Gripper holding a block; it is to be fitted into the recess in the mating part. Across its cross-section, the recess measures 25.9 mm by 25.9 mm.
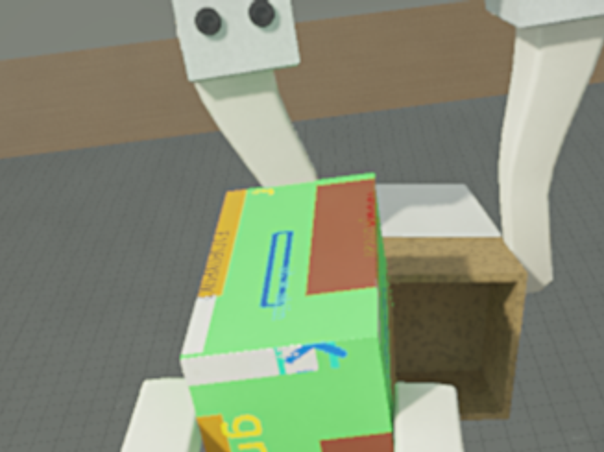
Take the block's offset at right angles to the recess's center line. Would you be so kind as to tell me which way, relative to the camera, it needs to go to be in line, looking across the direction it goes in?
Away from the camera

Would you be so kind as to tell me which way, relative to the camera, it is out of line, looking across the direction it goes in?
Toward the camera

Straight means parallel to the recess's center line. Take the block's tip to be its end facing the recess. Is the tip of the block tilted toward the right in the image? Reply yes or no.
yes

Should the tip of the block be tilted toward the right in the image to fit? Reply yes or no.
no

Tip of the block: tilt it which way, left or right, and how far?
9° to the left

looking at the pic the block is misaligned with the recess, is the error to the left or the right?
to the left

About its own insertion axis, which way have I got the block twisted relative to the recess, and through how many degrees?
Counterclockwise, through 11 degrees.

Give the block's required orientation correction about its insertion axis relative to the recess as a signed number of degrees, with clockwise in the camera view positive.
11°

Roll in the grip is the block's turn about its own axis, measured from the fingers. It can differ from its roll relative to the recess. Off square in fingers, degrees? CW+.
-9°
